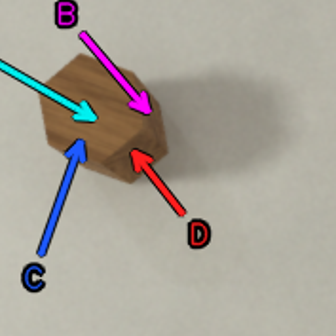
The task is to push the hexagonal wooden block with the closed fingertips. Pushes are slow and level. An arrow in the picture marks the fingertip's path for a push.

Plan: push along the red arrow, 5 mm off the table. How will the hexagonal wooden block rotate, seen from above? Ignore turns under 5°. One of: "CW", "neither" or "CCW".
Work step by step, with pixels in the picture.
The push goes from (181, 213) to (134, 152).
In the picture, it goes mostly up.
The center of mass is at (107, 123). Projected to the push's height, it's at (118, 133).
The push's line passes through the center of mass.
Pushing up, through the center of mass, slides it with almost no turn.
Answer: neither
